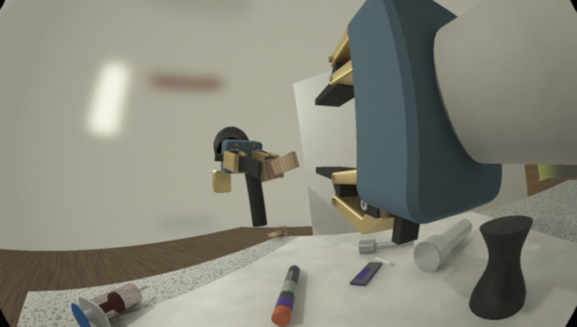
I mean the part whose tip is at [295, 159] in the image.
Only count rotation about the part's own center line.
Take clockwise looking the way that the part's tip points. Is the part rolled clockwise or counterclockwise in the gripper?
clockwise
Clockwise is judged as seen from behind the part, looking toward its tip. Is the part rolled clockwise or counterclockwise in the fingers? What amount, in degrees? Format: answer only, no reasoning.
clockwise, 9.7°
